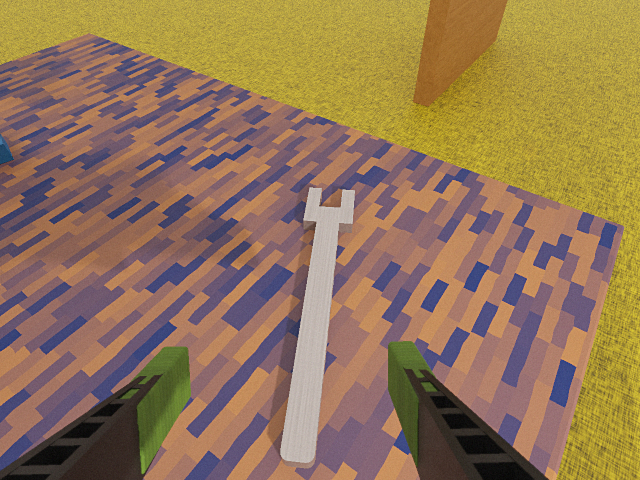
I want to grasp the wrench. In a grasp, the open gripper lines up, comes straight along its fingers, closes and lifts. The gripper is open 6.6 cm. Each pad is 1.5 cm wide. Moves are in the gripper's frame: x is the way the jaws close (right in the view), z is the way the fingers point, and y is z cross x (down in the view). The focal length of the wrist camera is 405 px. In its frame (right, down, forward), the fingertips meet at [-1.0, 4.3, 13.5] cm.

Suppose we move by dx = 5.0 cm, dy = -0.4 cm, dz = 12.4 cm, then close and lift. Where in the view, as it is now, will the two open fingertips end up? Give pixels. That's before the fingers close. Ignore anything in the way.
[328, 277] and [431, 275]

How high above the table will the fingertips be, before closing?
1.1 cm

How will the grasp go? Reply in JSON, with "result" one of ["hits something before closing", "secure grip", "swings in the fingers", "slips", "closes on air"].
{"result": "hits something before closing"}

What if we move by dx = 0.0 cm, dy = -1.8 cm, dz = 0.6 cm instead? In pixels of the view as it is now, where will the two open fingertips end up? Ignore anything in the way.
[192, 313] and [385, 308]

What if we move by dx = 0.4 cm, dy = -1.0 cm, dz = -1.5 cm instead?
[185, 360] and [410, 355]
